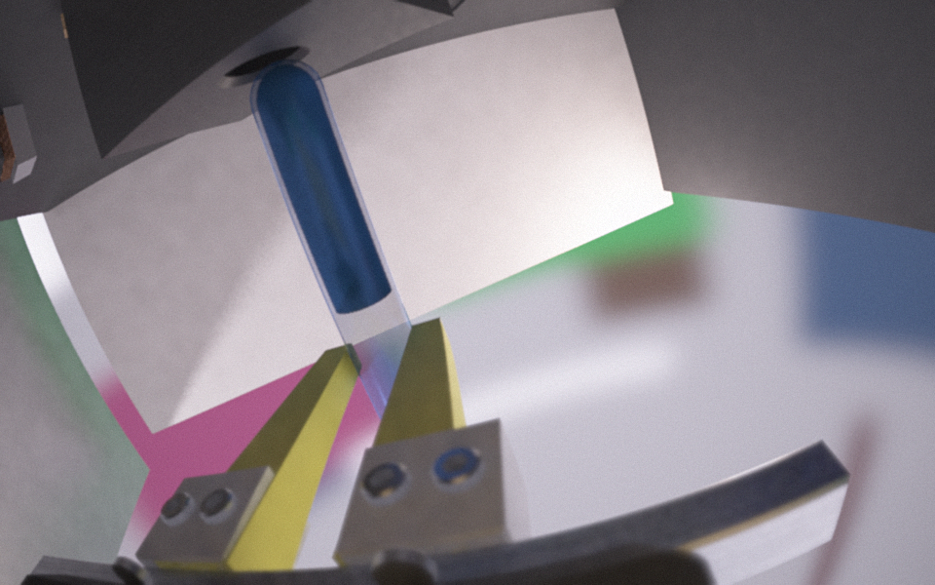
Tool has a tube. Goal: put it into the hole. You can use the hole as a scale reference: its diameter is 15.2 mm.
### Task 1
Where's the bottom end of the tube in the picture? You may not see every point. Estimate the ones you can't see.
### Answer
[276, 63]
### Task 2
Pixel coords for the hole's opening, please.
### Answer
[264, 67]
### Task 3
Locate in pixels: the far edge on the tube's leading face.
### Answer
[276, 65]
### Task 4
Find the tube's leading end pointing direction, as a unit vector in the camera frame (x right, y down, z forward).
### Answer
[-0.30, -0.89, -0.33]
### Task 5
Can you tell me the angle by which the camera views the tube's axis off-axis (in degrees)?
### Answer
76°
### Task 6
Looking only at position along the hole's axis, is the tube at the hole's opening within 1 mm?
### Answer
yes
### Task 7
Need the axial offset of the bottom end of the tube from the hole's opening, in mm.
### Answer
0 mm
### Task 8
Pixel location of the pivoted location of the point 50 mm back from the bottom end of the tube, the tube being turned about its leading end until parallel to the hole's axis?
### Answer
[368, 306]
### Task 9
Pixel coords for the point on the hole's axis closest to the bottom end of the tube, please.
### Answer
[264, 68]
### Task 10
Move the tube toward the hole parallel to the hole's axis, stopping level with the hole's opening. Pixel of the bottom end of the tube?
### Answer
[275, 62]
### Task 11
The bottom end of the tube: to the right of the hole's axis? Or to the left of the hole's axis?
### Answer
right
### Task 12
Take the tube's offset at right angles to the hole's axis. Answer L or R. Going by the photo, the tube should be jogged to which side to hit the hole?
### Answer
L
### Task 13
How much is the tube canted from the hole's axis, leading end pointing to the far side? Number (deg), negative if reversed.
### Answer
0
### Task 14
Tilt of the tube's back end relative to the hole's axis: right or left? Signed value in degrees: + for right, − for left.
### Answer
0
